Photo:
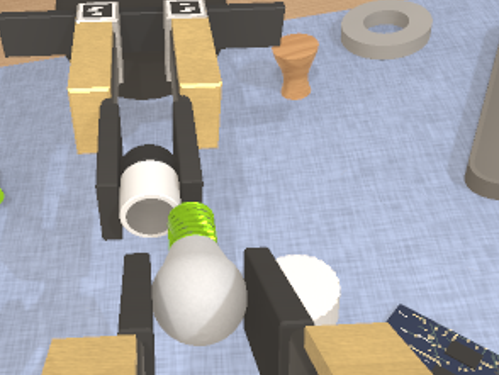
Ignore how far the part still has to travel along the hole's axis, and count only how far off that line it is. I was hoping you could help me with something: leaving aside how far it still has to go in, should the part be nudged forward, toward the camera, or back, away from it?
forward
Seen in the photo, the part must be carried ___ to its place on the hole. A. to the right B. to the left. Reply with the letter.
B
